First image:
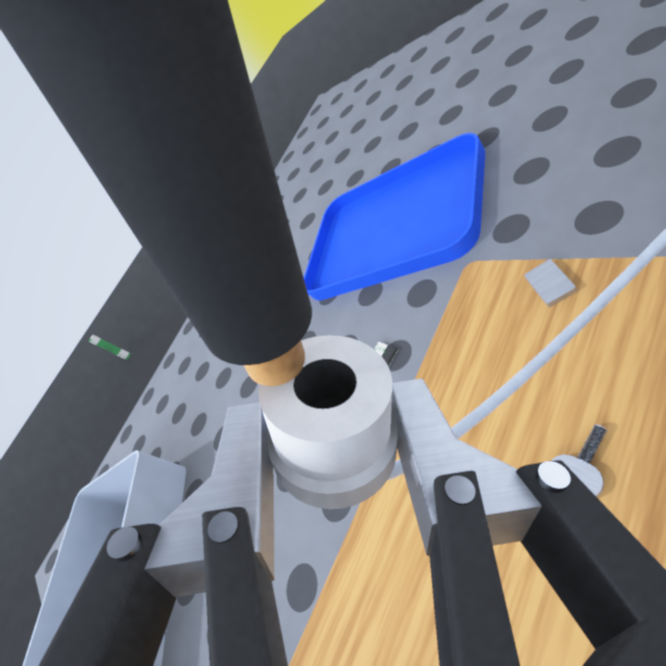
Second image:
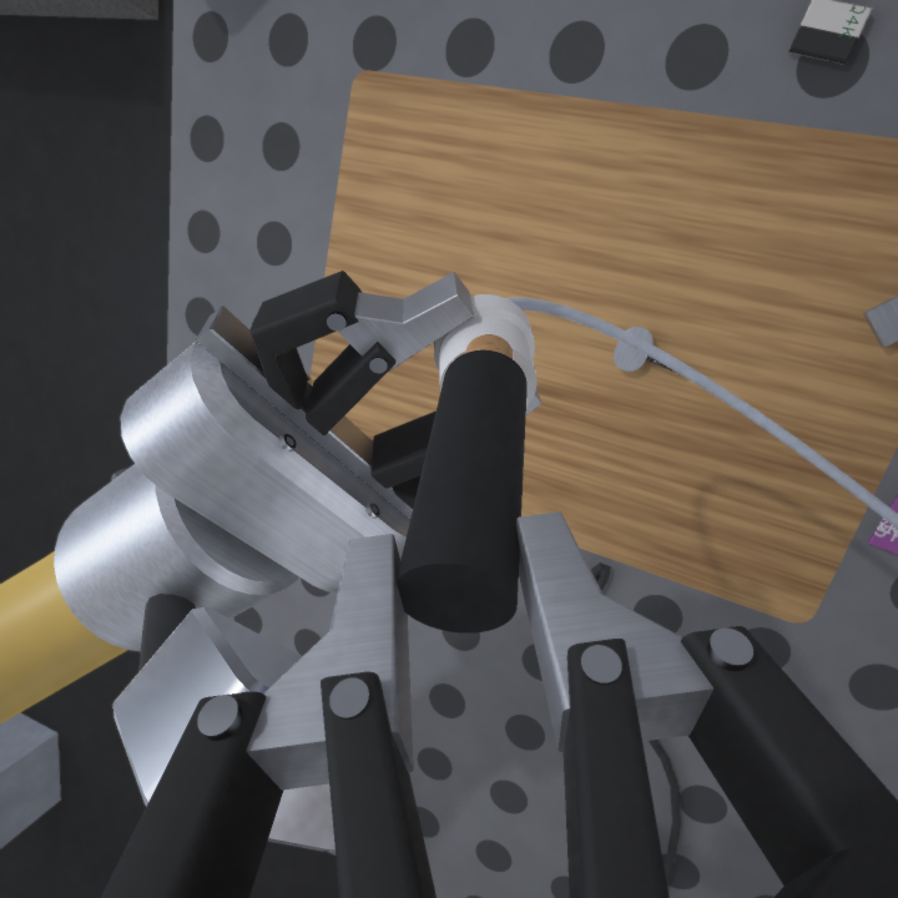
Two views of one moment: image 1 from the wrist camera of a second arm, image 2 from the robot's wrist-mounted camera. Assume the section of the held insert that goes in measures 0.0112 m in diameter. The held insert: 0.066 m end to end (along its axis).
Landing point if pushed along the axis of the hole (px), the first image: (277, 365)

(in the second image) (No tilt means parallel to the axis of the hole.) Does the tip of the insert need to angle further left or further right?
Further left

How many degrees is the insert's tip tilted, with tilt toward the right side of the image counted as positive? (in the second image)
8°
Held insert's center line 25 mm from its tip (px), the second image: (479, 422)
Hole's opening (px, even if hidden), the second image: (488, 386)
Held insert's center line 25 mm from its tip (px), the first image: (232, 261)
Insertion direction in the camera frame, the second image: [-0.02, -0.67, 0.74]

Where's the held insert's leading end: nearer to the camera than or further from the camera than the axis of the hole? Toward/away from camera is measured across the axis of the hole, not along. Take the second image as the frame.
Nearer

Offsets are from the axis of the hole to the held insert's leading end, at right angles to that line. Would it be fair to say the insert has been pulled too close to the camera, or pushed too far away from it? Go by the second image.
pulled
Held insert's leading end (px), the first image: (276, 361)
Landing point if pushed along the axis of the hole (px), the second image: (489, 351)
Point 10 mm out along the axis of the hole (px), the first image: (319, 343)
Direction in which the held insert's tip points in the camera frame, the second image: [0.13, -0.67, 0.73]
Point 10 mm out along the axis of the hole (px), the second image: (491, 412)
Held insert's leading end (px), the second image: (489, 354)
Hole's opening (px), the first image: (324, 382)
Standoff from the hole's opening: 1.1 mm
